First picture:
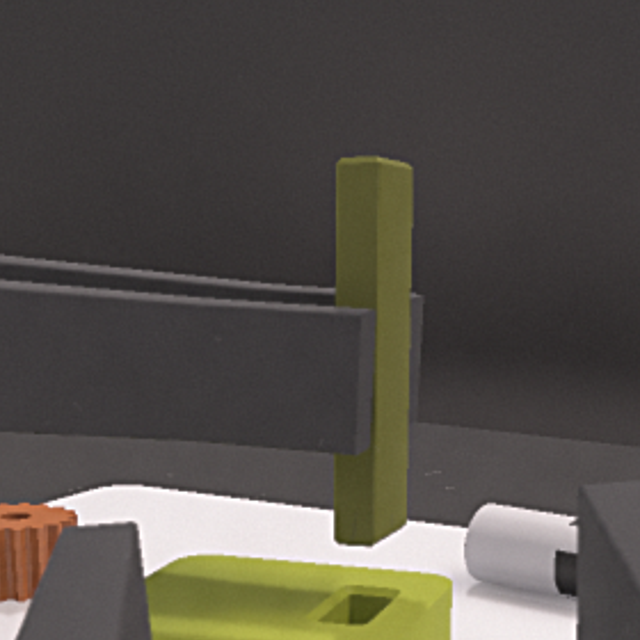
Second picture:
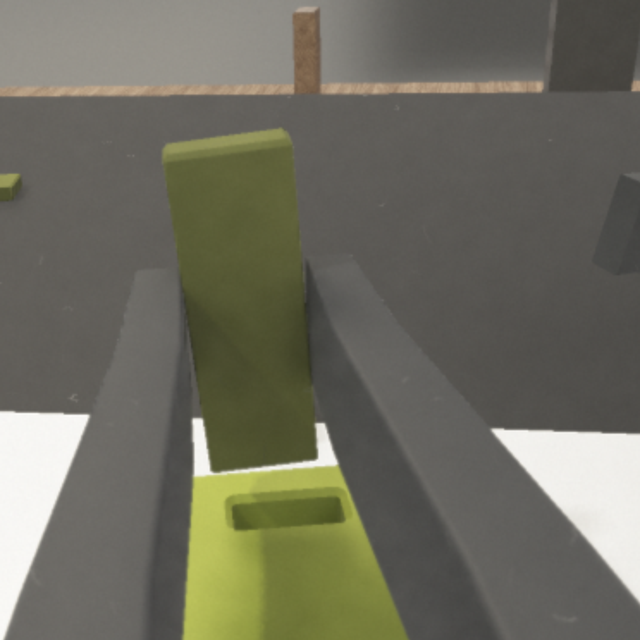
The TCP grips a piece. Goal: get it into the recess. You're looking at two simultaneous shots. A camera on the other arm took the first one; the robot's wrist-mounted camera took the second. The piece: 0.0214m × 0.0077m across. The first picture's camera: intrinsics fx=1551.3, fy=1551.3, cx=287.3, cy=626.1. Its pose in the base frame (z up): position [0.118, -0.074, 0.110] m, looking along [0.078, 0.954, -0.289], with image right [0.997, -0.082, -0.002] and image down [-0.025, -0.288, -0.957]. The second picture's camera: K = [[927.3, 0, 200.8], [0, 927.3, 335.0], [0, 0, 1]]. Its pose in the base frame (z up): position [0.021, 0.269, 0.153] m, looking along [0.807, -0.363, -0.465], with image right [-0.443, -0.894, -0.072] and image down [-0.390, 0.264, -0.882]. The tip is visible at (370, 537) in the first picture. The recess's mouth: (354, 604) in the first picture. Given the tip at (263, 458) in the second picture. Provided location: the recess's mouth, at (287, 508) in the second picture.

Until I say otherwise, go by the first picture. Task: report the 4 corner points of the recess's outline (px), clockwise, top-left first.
(311, 618), (349, 586), (395, 590), (359, 623)
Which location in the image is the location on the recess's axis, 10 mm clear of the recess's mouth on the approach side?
(355, 550)
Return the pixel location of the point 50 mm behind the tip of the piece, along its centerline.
(374, 253)
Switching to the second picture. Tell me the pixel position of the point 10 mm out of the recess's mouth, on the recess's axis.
(286, 468)
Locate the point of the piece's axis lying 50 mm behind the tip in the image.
(235, 227)
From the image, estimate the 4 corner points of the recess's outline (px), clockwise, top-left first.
(230, 498), (339, 490), (346, 517), (233, 526)
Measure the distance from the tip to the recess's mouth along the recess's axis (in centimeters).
1.2 cm
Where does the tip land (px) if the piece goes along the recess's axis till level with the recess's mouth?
(265, 505)
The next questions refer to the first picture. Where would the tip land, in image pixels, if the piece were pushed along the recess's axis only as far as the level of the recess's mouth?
(370, 598)
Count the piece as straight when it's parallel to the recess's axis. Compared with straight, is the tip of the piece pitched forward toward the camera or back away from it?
The tip is pitched forward toward the camera.
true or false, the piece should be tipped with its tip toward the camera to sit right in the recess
false
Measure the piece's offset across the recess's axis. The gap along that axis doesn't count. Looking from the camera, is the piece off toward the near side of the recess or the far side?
Far side
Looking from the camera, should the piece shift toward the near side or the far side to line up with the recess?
Near side
